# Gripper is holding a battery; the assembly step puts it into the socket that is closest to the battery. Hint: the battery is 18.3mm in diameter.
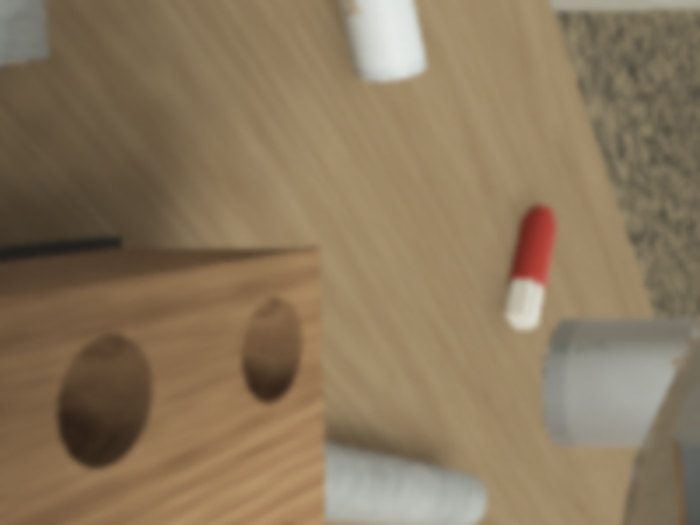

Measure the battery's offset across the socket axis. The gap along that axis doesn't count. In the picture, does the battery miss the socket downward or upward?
It misses upward in the picture.

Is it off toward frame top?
Yes

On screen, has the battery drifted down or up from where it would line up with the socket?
Up

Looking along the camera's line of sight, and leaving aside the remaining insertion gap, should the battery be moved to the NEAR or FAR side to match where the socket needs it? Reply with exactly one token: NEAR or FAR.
NEAR
